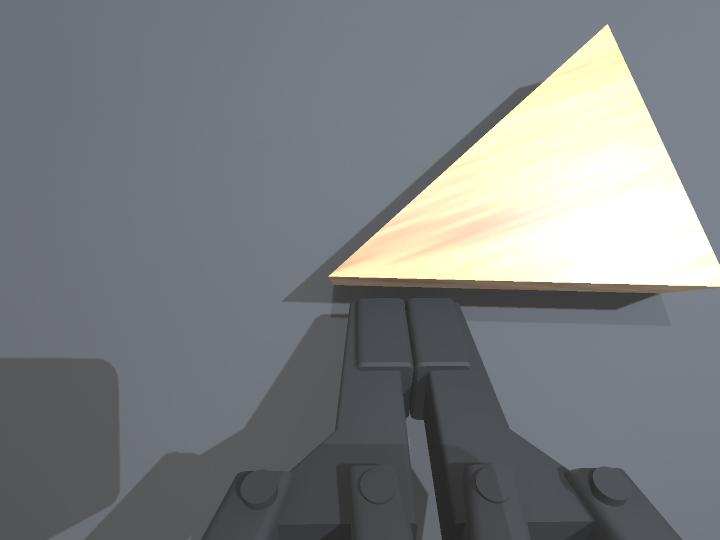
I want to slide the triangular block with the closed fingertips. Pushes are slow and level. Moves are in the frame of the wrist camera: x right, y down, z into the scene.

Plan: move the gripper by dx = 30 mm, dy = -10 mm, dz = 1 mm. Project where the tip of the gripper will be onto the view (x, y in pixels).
[541, 279]

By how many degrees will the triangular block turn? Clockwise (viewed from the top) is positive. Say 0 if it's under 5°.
0
